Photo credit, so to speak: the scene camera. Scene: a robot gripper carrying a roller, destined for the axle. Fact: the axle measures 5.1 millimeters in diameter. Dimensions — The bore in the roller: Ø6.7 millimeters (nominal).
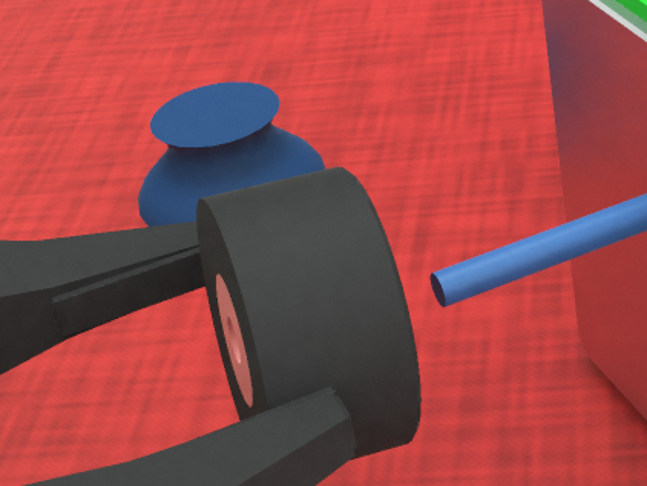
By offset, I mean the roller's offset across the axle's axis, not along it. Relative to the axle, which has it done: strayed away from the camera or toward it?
away
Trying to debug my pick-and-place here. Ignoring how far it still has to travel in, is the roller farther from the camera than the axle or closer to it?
Farther
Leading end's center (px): (375, 303)
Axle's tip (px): (437, 290)
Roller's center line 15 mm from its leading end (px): (273, 330)
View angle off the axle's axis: 75°
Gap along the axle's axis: 7.2 mm
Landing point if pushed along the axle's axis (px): (421, 286)
